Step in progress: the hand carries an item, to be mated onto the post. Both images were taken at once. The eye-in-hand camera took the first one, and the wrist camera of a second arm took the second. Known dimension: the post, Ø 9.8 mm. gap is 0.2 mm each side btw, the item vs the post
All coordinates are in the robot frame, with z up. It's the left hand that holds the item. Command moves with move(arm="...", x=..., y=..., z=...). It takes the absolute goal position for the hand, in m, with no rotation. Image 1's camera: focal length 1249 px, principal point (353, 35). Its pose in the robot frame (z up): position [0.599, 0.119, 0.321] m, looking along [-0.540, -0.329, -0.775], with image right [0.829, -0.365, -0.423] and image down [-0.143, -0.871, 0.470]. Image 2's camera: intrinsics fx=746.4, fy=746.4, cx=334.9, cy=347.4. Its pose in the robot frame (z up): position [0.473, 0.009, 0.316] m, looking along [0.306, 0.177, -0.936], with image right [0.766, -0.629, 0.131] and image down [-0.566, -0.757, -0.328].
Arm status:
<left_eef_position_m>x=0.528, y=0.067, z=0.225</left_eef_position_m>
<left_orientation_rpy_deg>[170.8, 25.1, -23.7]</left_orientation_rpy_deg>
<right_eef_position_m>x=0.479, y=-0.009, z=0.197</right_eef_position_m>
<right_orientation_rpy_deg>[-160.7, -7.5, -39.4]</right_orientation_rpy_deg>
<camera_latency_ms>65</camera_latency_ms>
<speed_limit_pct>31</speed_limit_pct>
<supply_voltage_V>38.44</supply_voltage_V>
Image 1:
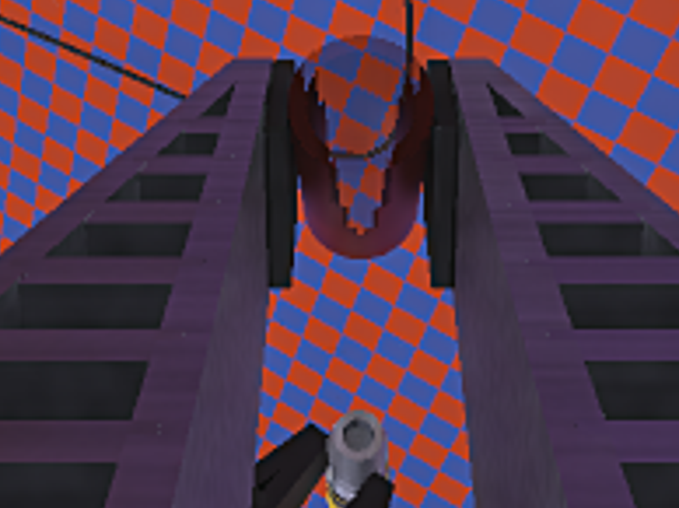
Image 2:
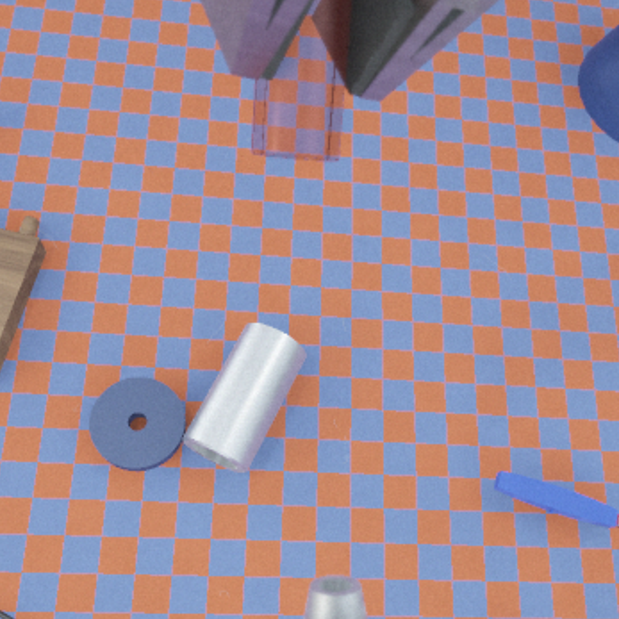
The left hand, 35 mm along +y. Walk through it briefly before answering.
Now at x=0.528, y=0.067, z=0.225
Move by x=0.000, y=0.035, z=0.000
x: 0.528 + 0.000 = 0.528
y: 0.067 + 0.035 = 0.102
z: 0.225 + 0.000 = 0.225
Answer: move(arm="left", x=0.528, y=0.102, z=0.225)
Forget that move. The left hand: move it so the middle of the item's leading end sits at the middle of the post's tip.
move(arm="left", x=0.496, y=0.014, z=0.207)
